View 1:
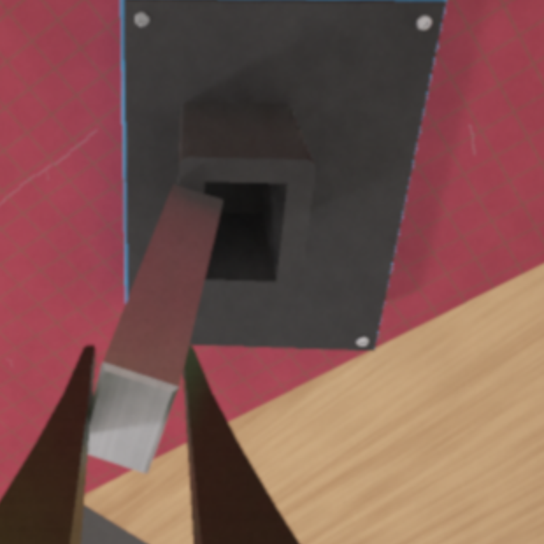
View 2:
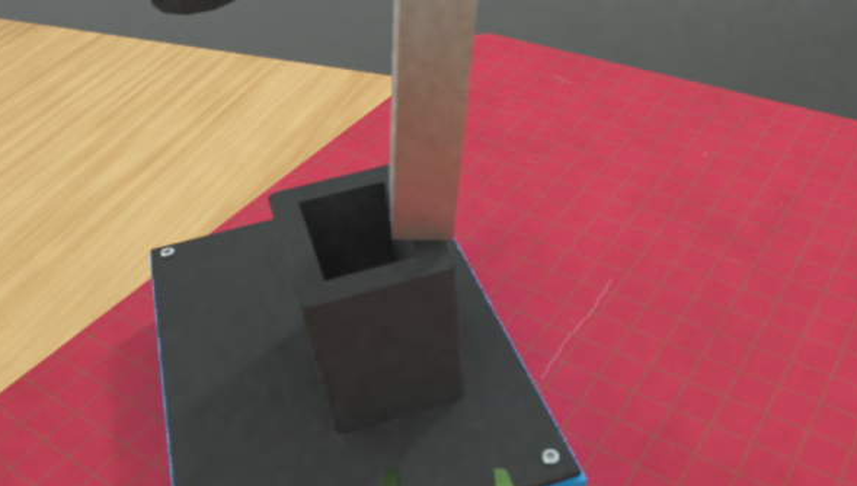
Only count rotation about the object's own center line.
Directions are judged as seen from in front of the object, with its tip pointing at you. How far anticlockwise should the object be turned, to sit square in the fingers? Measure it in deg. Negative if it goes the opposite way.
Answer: -14

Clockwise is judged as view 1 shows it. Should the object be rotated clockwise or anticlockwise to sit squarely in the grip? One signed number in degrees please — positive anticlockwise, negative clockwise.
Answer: +14
